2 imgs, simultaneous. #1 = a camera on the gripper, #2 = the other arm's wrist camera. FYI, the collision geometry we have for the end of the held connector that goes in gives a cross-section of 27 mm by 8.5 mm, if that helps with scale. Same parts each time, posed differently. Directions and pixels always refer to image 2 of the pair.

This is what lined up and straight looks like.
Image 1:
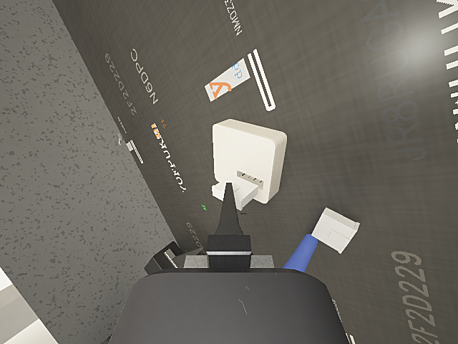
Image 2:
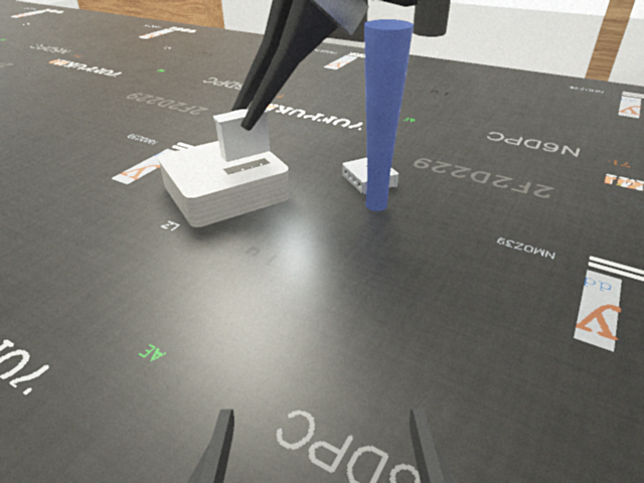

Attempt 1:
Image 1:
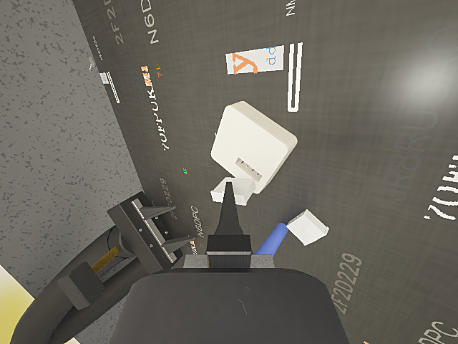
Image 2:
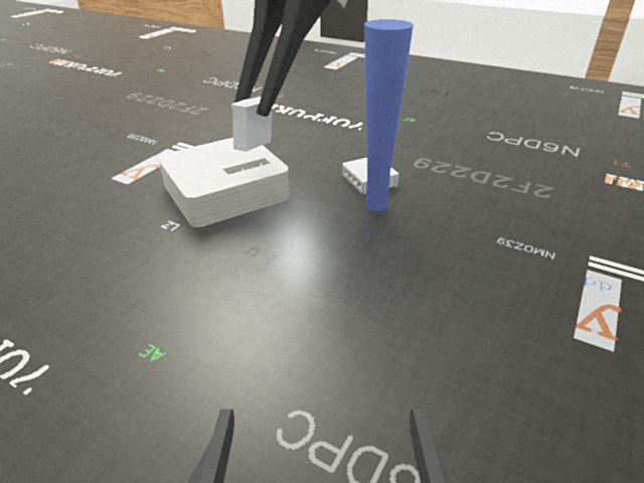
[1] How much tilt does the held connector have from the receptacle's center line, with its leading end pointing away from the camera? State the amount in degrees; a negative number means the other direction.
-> -8.5
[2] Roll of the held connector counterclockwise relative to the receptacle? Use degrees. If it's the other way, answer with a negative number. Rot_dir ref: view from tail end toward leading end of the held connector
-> 35.1
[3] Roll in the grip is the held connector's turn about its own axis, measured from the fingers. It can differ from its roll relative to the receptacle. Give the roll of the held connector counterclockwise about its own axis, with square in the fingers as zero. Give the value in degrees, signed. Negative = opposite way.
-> 12.8
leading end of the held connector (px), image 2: x=252, y=145
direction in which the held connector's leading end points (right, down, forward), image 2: [-0.08, 0.89, 0.45]

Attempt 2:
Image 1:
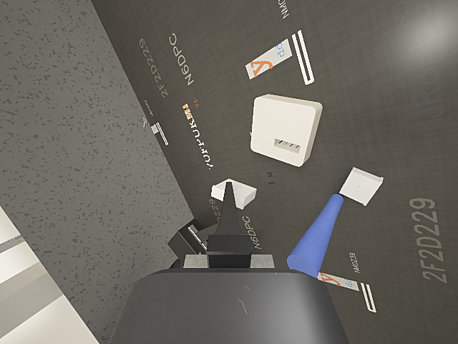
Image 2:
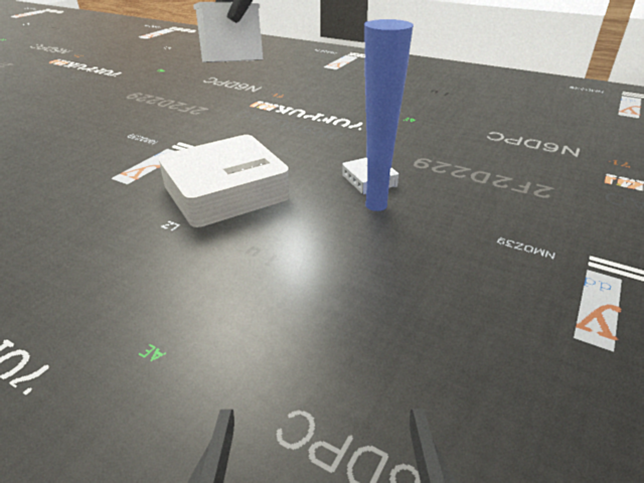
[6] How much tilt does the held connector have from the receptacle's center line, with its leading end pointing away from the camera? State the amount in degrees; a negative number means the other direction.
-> -16.1
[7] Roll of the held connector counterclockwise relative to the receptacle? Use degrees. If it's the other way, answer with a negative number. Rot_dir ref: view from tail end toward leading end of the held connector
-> 1.1
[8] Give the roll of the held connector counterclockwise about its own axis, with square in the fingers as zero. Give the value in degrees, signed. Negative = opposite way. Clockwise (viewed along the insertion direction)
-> -0.9
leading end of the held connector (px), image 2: x=233, y=61
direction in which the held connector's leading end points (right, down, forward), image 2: [0.05, 0.94, 0.35]
